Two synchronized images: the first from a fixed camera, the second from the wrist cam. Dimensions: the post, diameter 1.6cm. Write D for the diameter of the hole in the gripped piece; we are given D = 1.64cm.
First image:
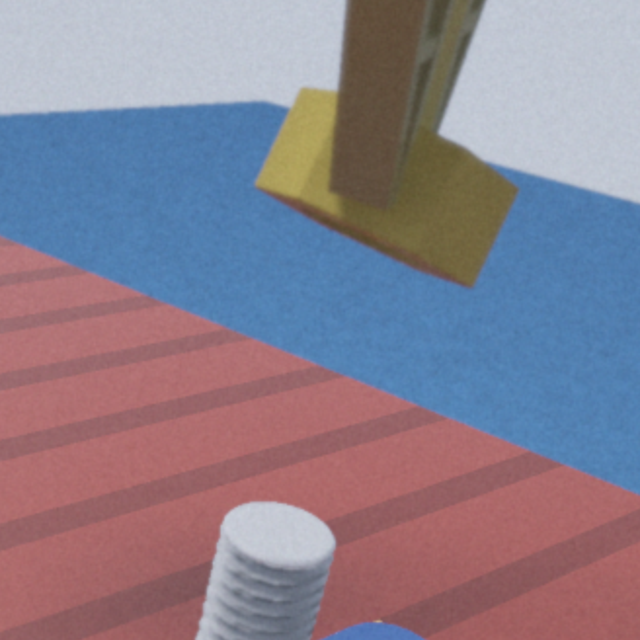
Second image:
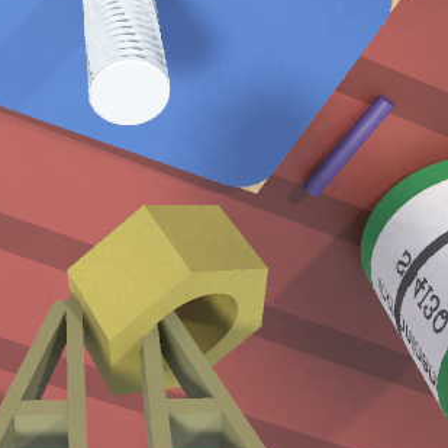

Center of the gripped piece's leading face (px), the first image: (362, 238)
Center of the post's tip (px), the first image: (280, 530)
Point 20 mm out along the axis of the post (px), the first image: (312, 400)
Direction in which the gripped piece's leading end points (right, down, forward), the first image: [-0.43, 0.90, 0.02]
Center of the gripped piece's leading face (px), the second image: (144, 265)
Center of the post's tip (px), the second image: (129, 94)
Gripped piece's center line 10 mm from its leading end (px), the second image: (176, 314)
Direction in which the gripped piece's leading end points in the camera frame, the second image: [-0.41, -0.59, 0.69]
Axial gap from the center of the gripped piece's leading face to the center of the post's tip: 43.3 mm
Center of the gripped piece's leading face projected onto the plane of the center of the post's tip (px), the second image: (126, 100)
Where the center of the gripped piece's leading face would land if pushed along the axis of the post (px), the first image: (287, 536)
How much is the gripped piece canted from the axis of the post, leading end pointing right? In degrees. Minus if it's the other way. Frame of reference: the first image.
-11
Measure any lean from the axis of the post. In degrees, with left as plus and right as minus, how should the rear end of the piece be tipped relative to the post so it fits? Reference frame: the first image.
+11°
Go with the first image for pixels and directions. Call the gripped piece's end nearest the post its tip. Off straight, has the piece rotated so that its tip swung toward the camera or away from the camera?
Toward the camera
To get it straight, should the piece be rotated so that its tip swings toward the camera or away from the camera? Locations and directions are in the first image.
Away from the camera
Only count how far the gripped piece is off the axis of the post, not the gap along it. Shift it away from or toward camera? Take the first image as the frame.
Away
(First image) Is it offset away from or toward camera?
Toward
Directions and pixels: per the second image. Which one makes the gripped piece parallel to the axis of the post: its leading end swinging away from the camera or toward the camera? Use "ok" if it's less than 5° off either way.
Away
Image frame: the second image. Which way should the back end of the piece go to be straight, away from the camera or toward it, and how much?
Toward the camera, 10 degrees.
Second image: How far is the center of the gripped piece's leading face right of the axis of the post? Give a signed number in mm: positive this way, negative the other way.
-0.8
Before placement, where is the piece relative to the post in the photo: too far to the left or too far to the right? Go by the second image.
It's too far to the left.
